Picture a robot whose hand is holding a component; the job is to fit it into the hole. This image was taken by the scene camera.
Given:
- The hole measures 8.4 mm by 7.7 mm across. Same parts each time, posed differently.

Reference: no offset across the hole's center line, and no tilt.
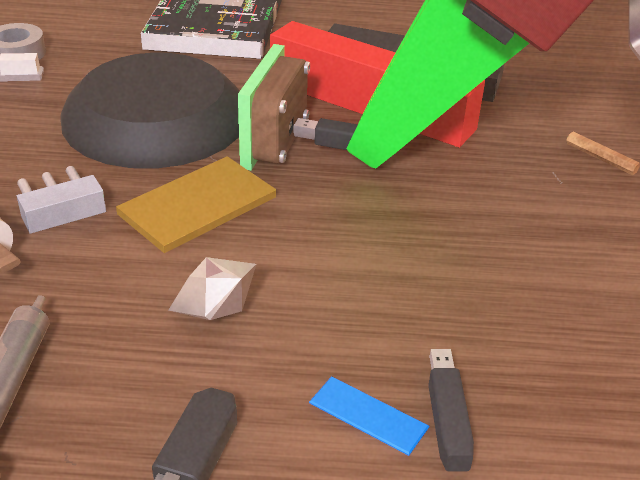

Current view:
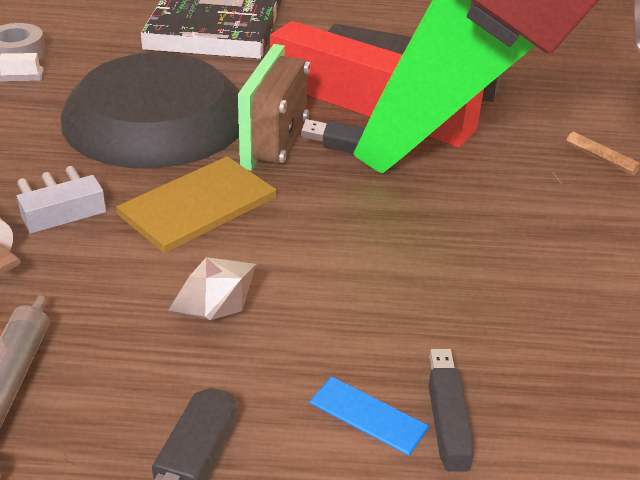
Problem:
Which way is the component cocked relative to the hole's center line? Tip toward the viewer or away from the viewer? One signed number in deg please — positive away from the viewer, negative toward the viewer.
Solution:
-2
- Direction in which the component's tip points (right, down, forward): [-0.97, -0.22, 0.14]

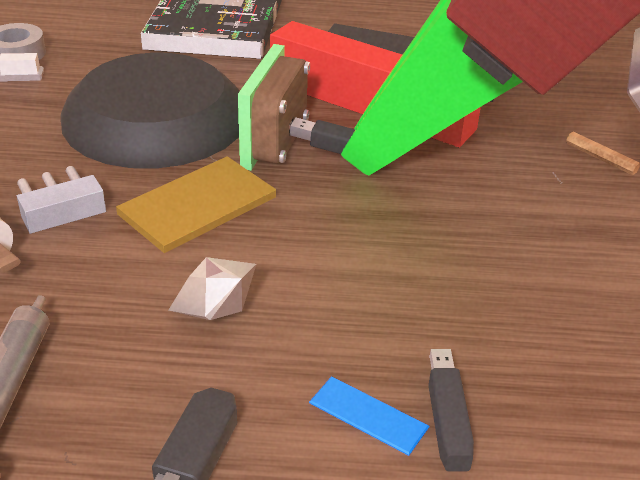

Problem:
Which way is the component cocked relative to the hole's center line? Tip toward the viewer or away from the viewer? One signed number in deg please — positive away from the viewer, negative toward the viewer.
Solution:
-1
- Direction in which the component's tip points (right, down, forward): [-0.95, -0.27, 0.16]

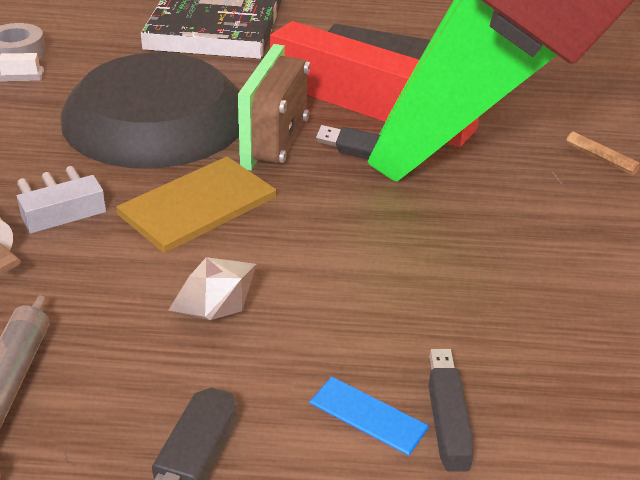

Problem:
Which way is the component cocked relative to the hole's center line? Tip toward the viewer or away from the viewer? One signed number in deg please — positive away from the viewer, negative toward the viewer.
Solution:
7
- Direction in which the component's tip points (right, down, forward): [-0.92, -0.25, 0.29]

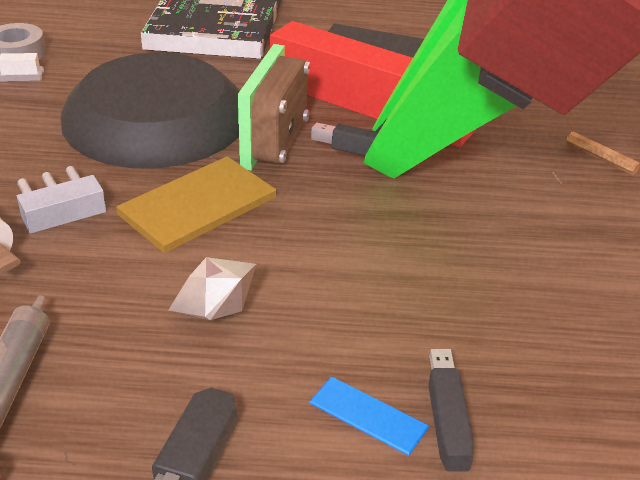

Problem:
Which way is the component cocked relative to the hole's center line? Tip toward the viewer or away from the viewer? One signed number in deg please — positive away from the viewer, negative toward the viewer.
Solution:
3
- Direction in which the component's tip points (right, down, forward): [-0.95, -0.23, 0.22]

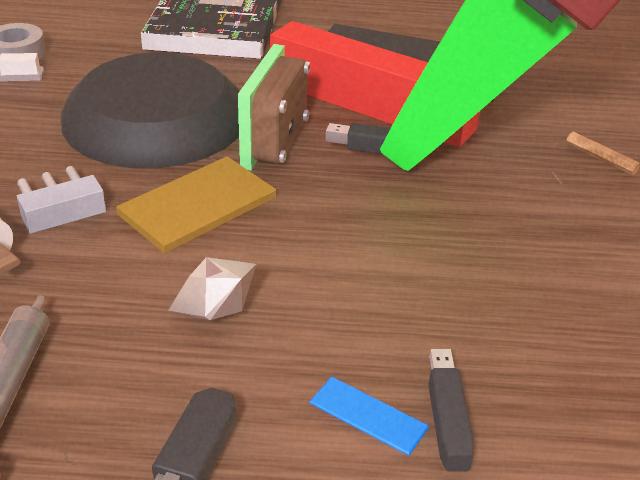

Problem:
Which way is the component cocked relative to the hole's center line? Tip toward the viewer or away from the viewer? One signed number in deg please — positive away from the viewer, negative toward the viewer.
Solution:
-2
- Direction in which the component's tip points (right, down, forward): [-0.98, -0.16, 0.16]
